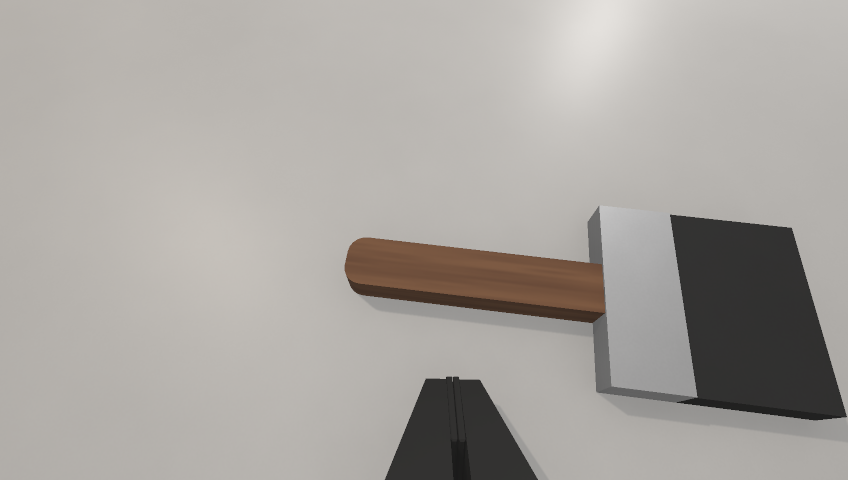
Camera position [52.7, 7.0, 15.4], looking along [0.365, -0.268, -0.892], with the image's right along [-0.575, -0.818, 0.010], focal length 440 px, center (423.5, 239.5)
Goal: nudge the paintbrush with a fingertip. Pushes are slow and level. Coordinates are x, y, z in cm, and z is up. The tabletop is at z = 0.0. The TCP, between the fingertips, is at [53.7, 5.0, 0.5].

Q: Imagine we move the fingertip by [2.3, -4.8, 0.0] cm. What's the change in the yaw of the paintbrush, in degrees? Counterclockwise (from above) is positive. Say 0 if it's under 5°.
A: -16
